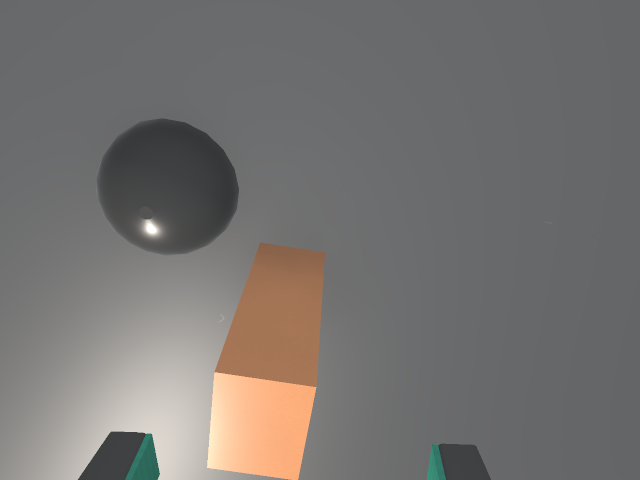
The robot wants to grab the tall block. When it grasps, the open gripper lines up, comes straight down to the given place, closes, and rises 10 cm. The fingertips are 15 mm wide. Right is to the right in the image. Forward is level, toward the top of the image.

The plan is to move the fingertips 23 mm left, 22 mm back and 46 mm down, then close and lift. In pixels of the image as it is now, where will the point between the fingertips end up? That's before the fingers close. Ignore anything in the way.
(241, 393)

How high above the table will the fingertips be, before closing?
62 mm

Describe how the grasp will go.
It's held firmly, and lifts cleanly.

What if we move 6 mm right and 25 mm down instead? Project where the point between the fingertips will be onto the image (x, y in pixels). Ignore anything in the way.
(317, 391)

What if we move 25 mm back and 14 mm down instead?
(297, 479)
